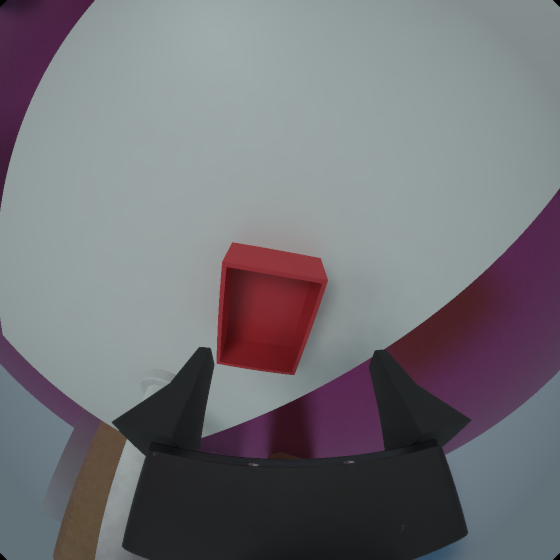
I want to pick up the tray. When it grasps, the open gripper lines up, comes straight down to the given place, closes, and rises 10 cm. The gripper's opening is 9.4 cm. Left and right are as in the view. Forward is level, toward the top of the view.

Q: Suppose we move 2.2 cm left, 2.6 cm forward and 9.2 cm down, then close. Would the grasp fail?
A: Yes.

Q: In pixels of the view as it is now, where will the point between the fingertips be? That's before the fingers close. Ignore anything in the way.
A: (264, 253)

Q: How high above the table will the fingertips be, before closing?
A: 3.0 cm
